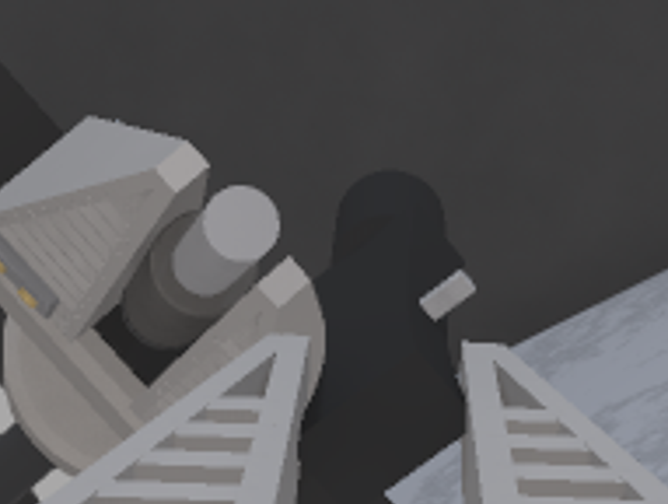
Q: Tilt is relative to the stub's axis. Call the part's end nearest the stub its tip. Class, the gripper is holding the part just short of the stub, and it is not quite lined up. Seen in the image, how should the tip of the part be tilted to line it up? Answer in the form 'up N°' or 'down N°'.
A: down 26°
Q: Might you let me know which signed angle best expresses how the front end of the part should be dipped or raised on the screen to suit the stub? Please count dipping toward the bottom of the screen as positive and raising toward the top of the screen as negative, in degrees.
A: +26°
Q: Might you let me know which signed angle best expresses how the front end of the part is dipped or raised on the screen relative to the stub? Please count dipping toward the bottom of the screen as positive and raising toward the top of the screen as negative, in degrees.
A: -26°
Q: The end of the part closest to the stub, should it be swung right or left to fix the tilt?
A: It should be swung left.
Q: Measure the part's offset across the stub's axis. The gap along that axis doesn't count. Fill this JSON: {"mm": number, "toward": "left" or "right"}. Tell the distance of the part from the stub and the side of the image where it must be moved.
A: {"mm": 17.9, "toward": "left"}
